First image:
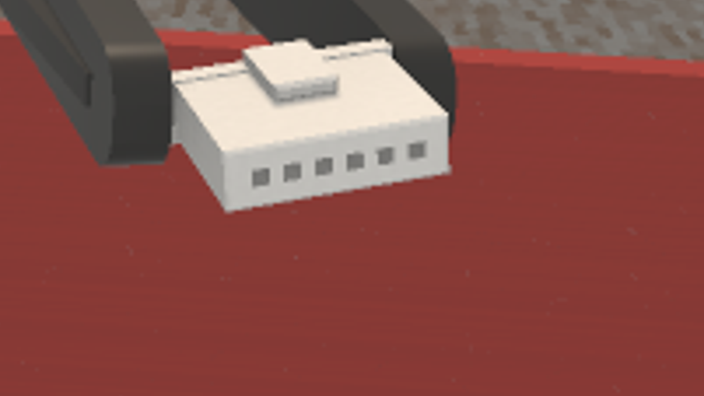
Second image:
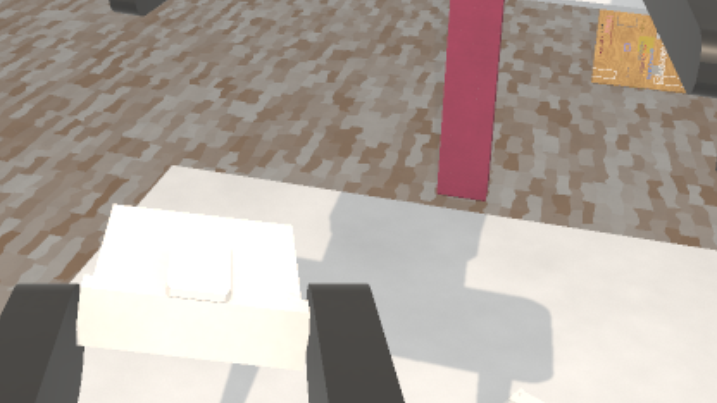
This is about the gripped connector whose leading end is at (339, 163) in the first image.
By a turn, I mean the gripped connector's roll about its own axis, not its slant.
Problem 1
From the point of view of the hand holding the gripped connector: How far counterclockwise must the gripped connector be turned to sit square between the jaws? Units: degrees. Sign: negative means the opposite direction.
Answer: 7
